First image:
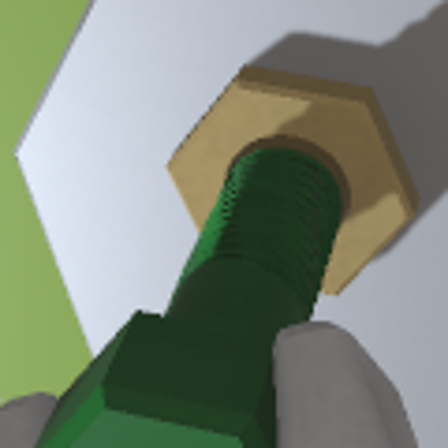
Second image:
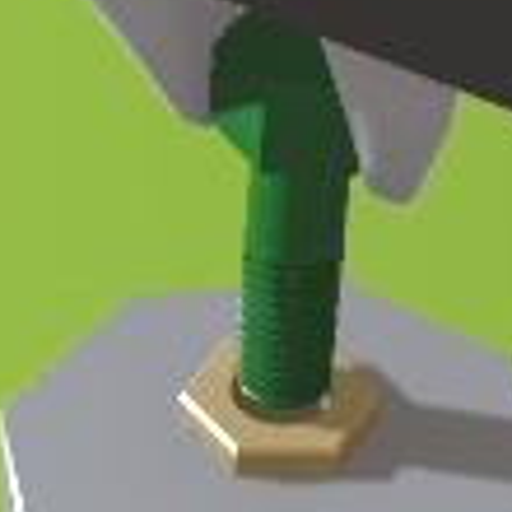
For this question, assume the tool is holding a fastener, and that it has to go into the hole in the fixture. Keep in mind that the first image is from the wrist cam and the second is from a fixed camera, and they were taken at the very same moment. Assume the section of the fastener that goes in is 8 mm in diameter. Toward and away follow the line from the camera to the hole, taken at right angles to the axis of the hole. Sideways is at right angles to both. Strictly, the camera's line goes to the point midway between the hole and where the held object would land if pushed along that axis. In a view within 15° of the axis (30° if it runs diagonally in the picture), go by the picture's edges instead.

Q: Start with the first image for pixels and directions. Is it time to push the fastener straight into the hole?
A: Yes. It's lined up and straight, so push it straight in.
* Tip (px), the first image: (283, 200)
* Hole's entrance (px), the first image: (287, 193)
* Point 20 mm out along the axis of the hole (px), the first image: (209, 360)
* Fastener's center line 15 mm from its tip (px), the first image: (236, 320)
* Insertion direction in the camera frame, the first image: [0.26, -0.49, 0.83]
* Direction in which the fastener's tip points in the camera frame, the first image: [0.22, -0.48, 0.85]
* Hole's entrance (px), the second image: (281, 390)
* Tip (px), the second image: (283, 379)
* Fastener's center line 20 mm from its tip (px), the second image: (299, 181)
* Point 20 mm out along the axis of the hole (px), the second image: (288, 190)
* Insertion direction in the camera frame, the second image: [-0.06, 0.65, 0.75]
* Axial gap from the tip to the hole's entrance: 0.12 cm
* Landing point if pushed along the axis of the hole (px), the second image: (283, 390)
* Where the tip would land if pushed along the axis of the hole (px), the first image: (287, 192)
